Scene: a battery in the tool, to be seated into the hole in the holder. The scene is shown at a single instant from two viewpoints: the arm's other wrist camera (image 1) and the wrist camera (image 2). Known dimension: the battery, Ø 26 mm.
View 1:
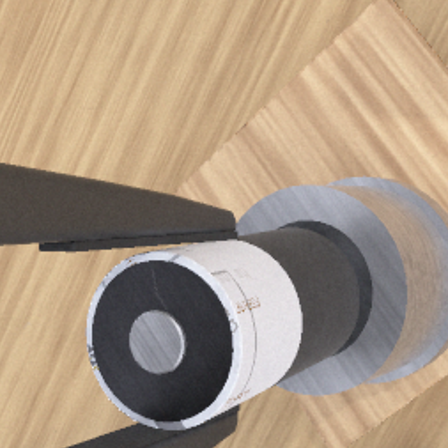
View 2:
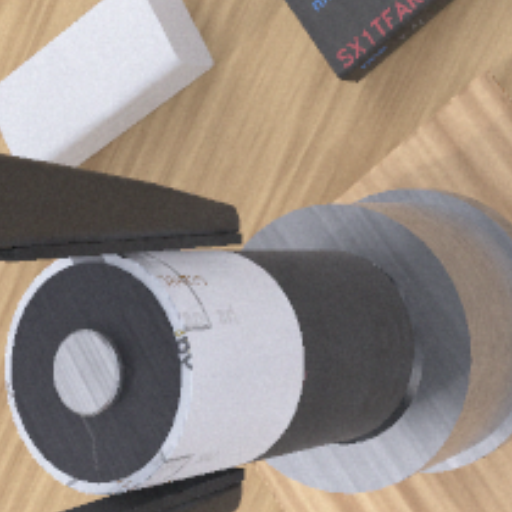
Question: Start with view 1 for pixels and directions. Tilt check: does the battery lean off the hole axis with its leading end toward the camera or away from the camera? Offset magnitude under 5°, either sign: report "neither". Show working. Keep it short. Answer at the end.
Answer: If it were straight, the battery would be seen about 27° from end-on
It's seen about 24° from end-on
Its rear end leans 27 - 24 = 3° toward the camera, so its leading end points away from the camera
So: neither
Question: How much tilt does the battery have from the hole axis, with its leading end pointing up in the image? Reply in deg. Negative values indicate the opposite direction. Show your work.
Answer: Leading end at [295, 296]
50 mm back along its center line: [159, 341]
If it were straight, that would be at [139, 326]
The difference has a component of 18.5 px down in the image
At about 6.97 px/mm, that's 18.5 / 6.97 = 2.7 mm
Its rear end leans asin(2.7 / 50) = 3° that way, so its leading end points up in the image
So: 3
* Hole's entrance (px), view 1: [307, 290]
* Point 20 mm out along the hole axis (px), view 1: [256, 299]
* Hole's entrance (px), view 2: [334, 348]
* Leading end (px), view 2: [330, 344]
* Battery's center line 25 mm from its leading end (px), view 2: [226, 356]
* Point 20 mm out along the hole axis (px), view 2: [264, 364]
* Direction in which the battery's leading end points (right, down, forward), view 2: [0.55, 0.03, 0.83]
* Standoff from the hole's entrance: 3.2 mm
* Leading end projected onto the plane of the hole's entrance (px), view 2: [340, 342]
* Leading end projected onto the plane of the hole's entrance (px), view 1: [302, 294]
